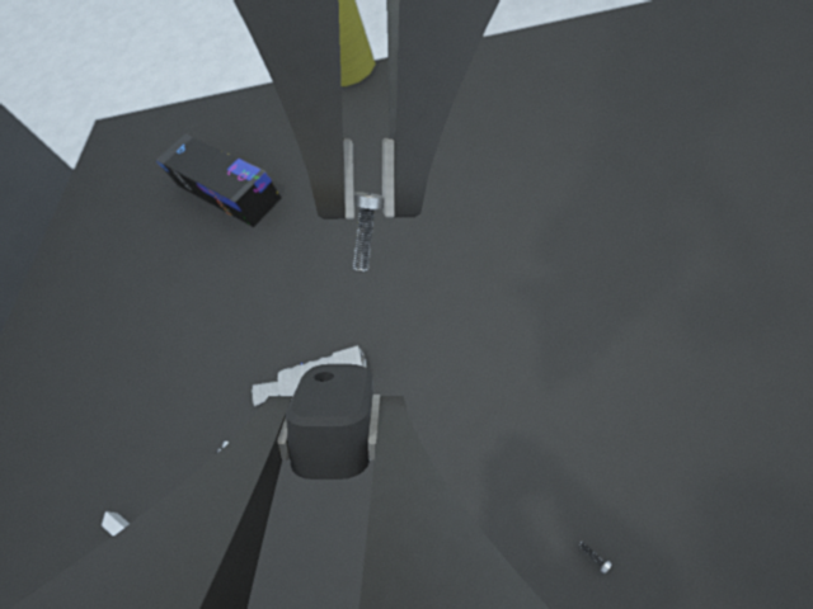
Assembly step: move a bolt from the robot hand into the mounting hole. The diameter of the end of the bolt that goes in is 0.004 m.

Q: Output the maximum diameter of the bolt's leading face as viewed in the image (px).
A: 16 px
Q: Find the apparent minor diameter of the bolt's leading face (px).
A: 4 px
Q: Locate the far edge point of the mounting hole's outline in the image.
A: (323, 371)
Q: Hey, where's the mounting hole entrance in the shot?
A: (323, 376)
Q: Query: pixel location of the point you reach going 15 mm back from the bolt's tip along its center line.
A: (367, 208)
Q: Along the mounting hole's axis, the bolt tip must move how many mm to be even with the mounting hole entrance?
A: 28.6 mm
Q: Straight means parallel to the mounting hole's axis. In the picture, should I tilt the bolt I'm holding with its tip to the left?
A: No
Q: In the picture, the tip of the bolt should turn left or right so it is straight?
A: right
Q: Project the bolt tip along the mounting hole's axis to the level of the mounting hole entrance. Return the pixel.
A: (364, 371)
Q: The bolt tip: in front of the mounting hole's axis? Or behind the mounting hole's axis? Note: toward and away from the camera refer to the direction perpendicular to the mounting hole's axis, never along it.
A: Behind
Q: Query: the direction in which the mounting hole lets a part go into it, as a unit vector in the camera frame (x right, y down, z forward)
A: [0.00, 0.94, 0.33]
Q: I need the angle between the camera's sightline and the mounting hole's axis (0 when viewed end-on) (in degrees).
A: 62 deg
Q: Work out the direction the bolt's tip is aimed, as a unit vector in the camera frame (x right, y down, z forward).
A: [-0.13, 0.94, 0.31]
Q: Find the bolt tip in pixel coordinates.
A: (360, 268)
